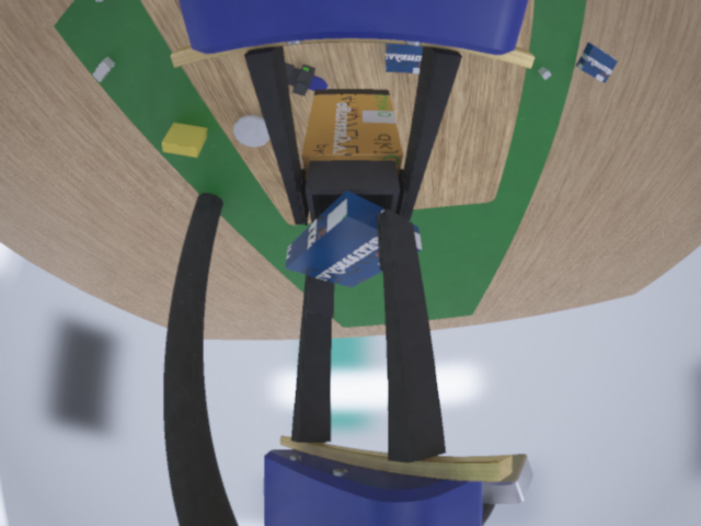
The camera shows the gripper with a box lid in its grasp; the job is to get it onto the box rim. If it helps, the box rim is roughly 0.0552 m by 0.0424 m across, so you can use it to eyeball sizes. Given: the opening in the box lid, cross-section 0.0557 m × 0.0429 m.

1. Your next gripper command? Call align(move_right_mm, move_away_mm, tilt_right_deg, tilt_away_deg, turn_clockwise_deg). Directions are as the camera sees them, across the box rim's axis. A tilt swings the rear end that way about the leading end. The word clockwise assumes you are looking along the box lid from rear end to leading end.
align(1.4, -5.4, 0, -2, -36)
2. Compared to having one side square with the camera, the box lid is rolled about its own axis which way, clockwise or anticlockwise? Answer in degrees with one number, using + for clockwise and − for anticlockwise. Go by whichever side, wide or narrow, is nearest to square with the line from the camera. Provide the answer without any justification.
35.8
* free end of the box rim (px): (352, 226)
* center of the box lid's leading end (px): (349, 236)
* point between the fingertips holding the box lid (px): (352, 249)
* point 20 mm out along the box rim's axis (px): (352, 259)
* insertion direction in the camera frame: [0.00, -0.87, 0.50]
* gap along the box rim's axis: 3 mm
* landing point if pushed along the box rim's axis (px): (349, 232)
